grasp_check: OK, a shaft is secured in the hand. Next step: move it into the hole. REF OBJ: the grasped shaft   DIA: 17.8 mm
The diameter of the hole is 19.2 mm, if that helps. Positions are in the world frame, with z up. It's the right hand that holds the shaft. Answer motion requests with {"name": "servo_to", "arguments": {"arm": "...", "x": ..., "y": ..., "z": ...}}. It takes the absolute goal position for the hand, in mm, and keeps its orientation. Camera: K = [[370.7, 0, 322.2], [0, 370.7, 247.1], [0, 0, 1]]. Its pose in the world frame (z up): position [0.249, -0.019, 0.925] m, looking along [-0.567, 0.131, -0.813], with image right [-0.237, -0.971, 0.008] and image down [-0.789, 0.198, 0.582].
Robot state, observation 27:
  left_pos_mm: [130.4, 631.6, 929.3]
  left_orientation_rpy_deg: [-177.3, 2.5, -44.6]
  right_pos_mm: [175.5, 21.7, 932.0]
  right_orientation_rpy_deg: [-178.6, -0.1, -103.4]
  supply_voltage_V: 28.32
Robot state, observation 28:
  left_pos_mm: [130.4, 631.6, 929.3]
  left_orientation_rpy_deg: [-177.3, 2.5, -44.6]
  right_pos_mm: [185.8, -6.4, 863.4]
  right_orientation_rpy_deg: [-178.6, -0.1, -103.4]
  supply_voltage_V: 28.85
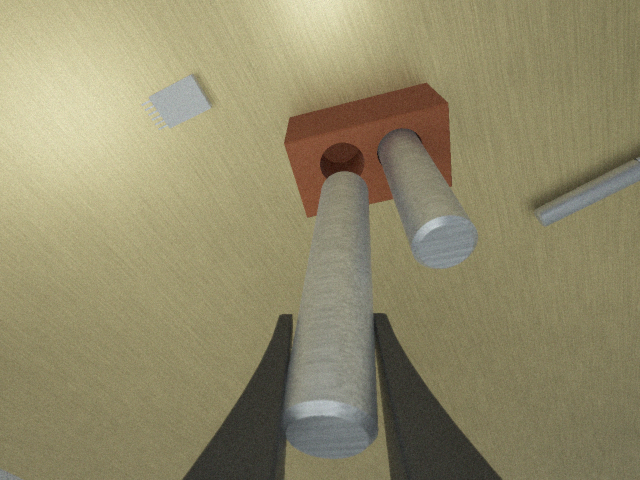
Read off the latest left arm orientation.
[-177.3, 2.5, -44.6]
